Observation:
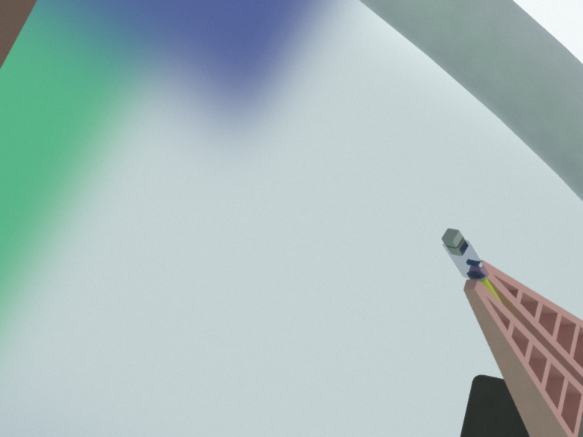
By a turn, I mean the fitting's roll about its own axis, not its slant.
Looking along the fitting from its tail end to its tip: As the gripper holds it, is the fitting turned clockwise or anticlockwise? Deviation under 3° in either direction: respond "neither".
anticlockwise
